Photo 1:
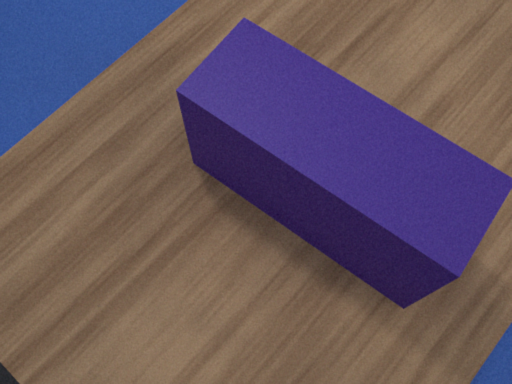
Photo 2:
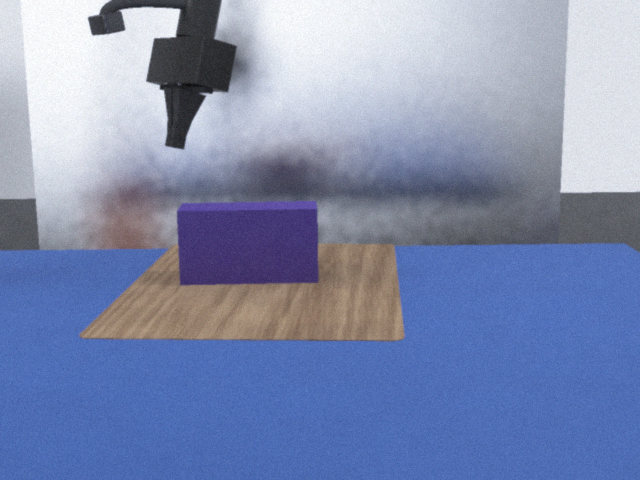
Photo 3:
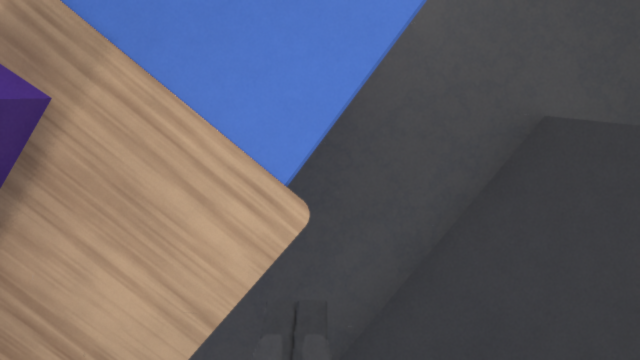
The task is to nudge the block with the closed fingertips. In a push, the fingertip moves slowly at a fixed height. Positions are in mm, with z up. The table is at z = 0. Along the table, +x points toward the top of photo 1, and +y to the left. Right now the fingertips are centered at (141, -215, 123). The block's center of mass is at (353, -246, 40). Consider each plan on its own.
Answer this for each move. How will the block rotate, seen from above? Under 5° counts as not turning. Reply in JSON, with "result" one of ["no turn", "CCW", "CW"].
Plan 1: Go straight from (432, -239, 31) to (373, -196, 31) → {"result": "CCW"}
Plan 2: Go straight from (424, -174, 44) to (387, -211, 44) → {"result": "no turn"}
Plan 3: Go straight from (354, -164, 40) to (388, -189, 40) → {"result": "CW"}
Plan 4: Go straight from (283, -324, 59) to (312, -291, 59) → {"result": "no turn"}
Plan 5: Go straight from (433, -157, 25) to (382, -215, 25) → {"result": "no turn"}
